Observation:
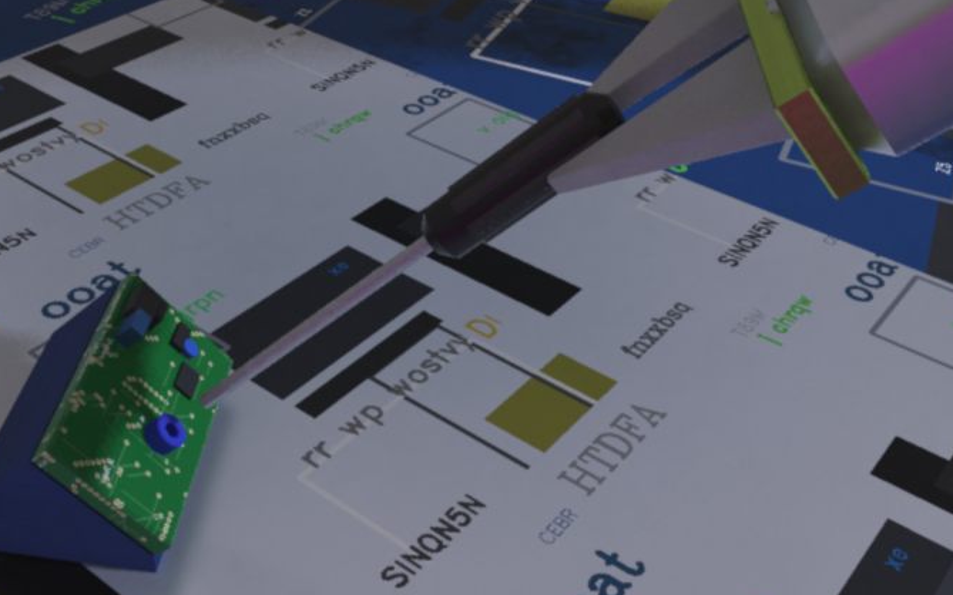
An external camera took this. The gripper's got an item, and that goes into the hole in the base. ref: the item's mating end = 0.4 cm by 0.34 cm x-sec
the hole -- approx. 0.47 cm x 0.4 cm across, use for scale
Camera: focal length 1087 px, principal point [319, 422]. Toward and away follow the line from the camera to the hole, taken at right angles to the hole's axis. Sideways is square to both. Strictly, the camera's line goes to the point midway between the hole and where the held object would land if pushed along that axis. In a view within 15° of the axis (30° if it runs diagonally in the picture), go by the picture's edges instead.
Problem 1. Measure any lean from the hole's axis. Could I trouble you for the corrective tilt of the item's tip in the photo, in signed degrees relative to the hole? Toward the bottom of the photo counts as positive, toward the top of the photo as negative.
-2°

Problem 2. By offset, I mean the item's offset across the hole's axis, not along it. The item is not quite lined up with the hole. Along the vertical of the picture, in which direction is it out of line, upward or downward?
Upward

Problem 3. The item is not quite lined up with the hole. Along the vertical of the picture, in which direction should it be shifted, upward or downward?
Downward

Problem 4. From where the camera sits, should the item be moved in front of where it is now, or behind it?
in front

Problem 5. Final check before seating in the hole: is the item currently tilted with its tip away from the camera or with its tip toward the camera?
It is tilted with its tip 5° toward the camera.

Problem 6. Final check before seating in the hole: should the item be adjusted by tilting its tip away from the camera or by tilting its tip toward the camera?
It should be adjusted by tilting its tip 5° away from the camera.
